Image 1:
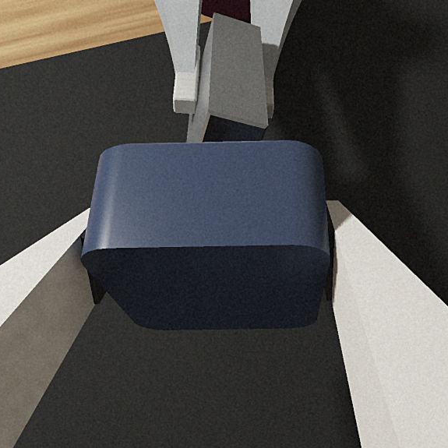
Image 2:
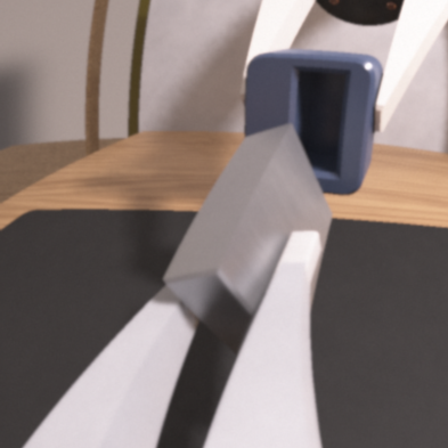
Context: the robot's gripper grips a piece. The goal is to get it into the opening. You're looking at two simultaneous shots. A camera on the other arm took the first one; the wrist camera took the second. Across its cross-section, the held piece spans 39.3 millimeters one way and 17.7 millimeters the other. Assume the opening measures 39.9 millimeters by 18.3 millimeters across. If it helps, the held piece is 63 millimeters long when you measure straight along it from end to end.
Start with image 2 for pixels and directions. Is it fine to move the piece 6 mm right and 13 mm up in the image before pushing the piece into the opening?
Not yet. Swing the piece's tail end 14° up in the image, pivoting on its tip. Twist it 21° clockwise, as seen from its tail end. Then make that move, and guide it straight in.

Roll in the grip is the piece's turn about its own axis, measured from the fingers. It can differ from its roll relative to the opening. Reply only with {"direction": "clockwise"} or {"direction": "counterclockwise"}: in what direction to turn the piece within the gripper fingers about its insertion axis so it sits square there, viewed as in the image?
{"direction": "clockwise"}

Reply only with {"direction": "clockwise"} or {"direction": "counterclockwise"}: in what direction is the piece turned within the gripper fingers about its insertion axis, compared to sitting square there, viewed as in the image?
{"direction": "counterclockwise"}
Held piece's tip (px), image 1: (220, 170)
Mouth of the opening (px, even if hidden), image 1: (200, 201)
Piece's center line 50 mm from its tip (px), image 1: (223, 82)
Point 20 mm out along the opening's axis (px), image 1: (204, 141)
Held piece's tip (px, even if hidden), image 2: (291, 175)
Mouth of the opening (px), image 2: (316, 124)
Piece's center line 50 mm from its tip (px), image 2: (247, 288)
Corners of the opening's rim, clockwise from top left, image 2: (297, 71), (345, 74), (335, 174), (291, 170)
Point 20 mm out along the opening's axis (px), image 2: (301, 138)
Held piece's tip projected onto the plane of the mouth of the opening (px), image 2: (306, 157)
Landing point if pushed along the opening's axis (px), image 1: (218, 226)

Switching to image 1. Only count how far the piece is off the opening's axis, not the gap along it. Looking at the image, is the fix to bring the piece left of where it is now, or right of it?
The fix is to bring it left.

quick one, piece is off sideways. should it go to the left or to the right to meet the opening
to the left
